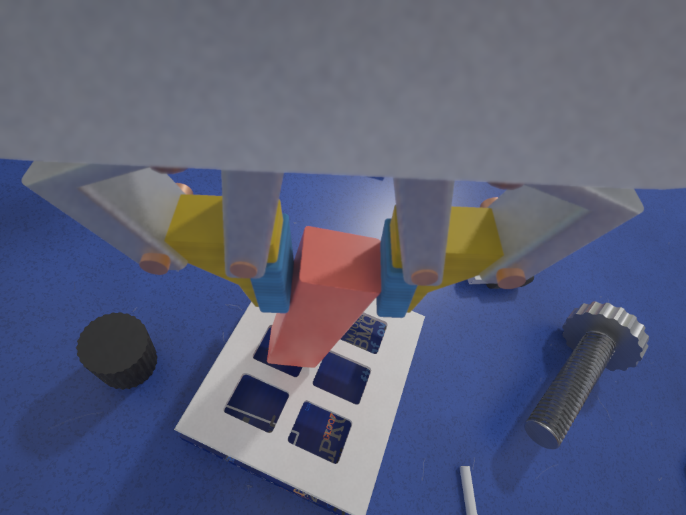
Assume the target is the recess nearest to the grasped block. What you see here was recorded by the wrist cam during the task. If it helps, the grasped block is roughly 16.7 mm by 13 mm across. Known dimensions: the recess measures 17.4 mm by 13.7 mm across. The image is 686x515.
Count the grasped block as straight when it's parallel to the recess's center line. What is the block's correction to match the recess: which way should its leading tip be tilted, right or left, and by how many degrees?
Right, 8 degrees
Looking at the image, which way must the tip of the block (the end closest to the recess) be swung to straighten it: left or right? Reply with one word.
right
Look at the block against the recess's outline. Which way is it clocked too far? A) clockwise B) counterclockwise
B
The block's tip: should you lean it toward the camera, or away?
toward
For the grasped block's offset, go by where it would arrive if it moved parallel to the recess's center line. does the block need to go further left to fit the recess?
yes
